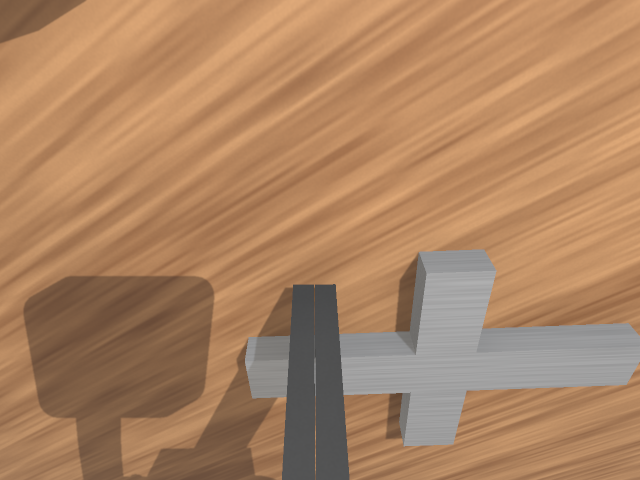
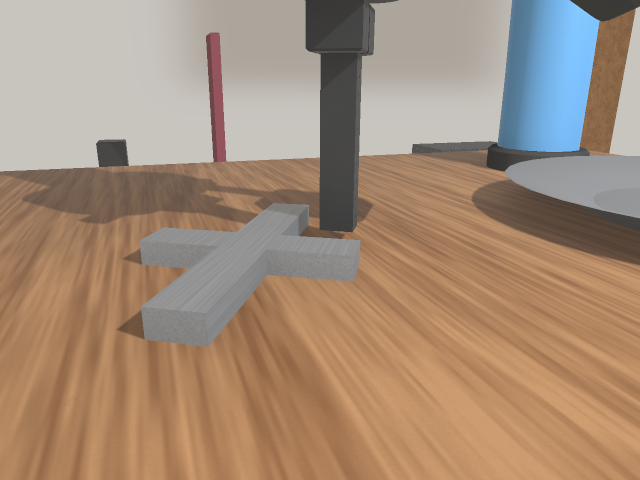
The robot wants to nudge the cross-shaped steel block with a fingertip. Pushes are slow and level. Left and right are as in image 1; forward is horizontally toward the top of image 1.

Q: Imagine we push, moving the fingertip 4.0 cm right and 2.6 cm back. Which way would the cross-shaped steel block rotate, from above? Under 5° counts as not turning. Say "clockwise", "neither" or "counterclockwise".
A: neither

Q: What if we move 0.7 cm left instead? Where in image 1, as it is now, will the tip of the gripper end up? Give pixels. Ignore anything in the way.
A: [291, 304]

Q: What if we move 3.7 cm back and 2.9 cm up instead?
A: [315, 453]
